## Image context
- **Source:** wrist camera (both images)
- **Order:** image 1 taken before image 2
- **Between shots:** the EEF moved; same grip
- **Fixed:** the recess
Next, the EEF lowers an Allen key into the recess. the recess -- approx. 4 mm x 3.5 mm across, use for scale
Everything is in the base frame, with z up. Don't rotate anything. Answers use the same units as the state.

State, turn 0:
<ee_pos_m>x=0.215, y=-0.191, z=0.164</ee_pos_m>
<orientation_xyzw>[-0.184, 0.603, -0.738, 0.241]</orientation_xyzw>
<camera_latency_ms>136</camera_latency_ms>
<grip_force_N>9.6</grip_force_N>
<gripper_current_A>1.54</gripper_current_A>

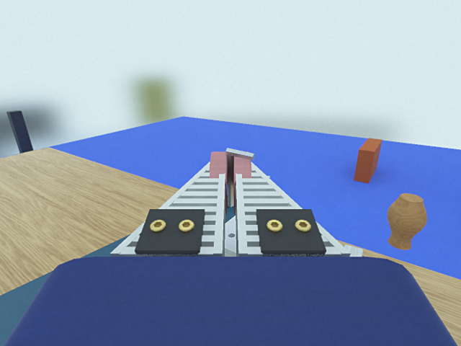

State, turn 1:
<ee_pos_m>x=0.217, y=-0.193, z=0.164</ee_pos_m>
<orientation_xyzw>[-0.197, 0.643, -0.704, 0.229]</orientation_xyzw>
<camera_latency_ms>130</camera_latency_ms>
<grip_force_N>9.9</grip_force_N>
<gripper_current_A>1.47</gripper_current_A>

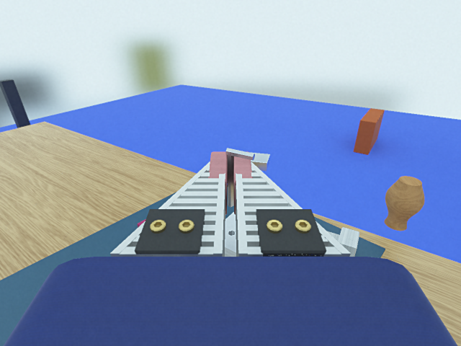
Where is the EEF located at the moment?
x=0.217, y=-0.193, z=0.164
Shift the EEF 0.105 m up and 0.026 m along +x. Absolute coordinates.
x=0.243, y=-0.193, z=0.269
